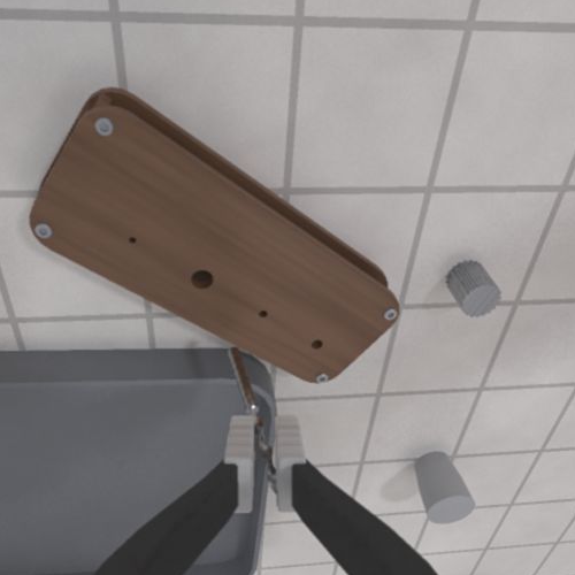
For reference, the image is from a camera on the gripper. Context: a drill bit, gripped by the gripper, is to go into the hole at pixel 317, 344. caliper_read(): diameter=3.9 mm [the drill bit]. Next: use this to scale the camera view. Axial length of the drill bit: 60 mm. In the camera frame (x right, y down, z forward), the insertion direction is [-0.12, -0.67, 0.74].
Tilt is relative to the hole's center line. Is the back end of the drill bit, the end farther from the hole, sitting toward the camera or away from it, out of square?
Away from it
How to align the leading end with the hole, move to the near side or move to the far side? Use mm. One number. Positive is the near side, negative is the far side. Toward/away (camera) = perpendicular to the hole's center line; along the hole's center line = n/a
-12.9
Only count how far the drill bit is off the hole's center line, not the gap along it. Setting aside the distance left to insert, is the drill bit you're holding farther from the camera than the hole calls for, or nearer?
Nearer
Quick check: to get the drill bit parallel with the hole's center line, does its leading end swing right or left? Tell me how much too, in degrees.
right, 7°
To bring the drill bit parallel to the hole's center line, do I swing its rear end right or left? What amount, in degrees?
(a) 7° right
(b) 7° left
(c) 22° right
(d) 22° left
b
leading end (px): (233, 350)
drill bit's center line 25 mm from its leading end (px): (251, 406)
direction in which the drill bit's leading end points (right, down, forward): [-0.26, -0.70, 0.66]
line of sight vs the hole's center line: 42°
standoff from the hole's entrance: 8.9 mm
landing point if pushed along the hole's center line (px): (231, 333)
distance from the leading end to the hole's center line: 31.5 mm
